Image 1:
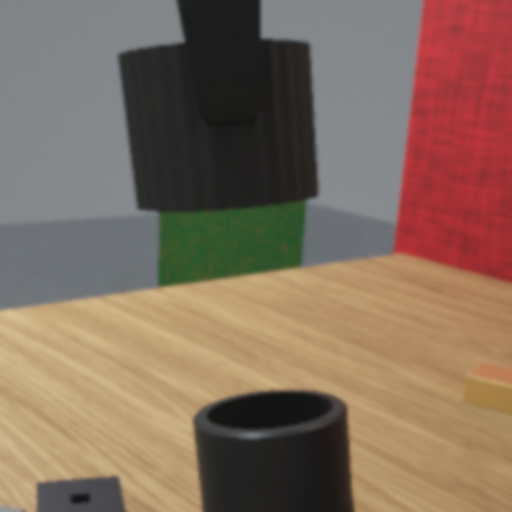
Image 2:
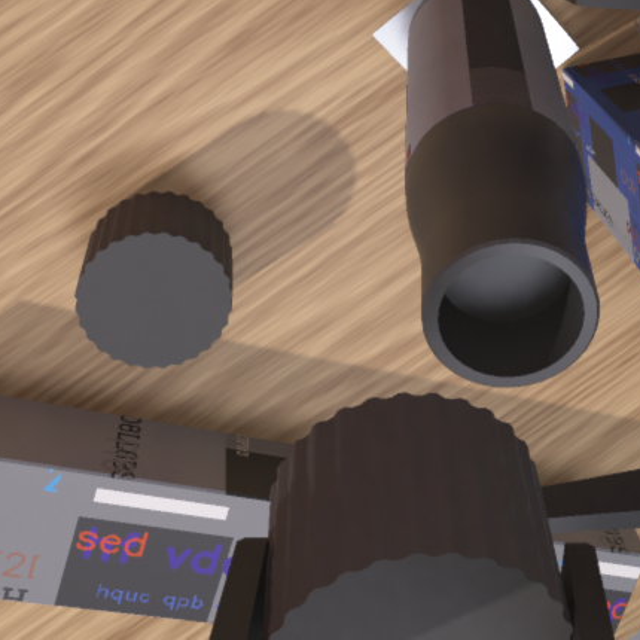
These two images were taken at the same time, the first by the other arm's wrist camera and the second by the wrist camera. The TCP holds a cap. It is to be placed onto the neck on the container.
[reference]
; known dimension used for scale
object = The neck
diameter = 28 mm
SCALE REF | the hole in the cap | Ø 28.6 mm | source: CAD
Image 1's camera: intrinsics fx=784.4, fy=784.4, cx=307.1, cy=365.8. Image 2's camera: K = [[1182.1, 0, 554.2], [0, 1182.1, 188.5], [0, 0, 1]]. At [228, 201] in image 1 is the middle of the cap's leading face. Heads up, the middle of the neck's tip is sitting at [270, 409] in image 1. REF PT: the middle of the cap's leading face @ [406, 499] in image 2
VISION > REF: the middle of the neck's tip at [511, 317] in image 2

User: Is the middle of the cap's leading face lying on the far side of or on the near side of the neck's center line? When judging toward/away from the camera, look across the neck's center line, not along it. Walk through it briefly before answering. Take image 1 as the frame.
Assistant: Image 1: leading end at [228, 201], neck at [270, 409]
Image 2: leading end at [406, 499], neck at [511, 317]
Let g be the gap along the axis, d the offset away from image 1's camera, and s the offset to the right in image 1
s ≈ -4.1 mm
In image 1 it looks 39.8 mm out along the axis: 0.96 g + 0.28 d = 39.8
In image 2 it looks -16.2 mm across the axis (right is positive): -0.97 d + 0.23 s = -16.2
Solving: g = 36.9 mm, d = 15.7 mm
Answer: Far side
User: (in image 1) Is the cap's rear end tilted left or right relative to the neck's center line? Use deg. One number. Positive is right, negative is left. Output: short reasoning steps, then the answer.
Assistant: Leading end at [228, 201]
10 mm back along its center line: [223, 146]
If it were straight, that would be at [223, 146]
The difference has a component of 0.1 px right
At about 5.41 px/mm, that's 0.1 / 5.41 = 0.0 mm
Its rear end leans asin(0.0 / 10) = 0° that way
Answer: 0
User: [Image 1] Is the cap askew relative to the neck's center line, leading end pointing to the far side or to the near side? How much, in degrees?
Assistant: Far side, 4°
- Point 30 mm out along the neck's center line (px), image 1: [255, 242]
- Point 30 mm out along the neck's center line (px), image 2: [527, 443]
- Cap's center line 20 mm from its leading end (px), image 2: [416, 621]
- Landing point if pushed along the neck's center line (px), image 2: [408, 333]
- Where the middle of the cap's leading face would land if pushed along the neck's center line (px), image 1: [246, 389]
